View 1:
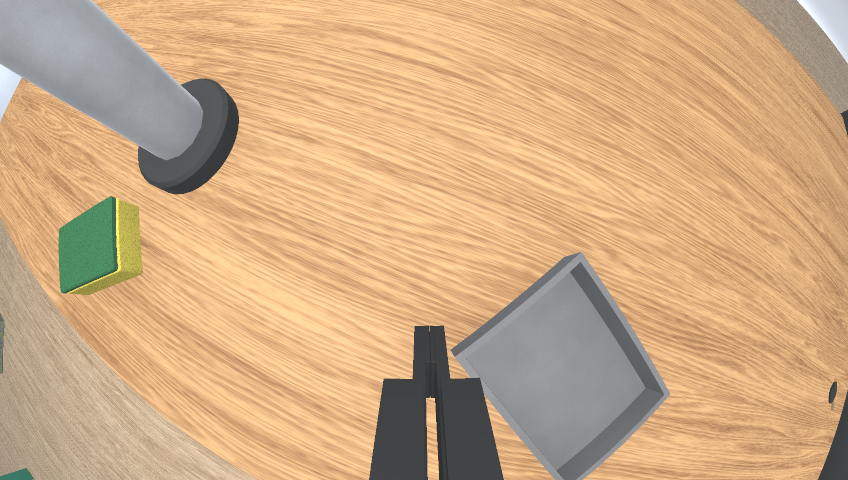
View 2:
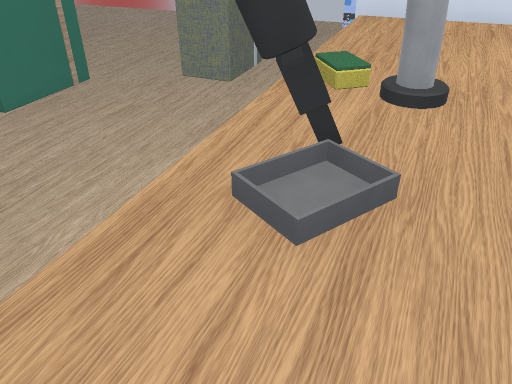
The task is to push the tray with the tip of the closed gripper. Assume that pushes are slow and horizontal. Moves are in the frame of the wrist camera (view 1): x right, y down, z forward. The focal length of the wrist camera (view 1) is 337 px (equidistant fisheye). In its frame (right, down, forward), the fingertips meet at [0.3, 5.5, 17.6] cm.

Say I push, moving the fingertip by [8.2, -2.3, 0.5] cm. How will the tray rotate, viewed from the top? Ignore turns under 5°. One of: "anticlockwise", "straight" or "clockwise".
clockwise

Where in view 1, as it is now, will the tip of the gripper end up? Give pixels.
[571, 295]

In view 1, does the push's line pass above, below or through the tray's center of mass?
Above it
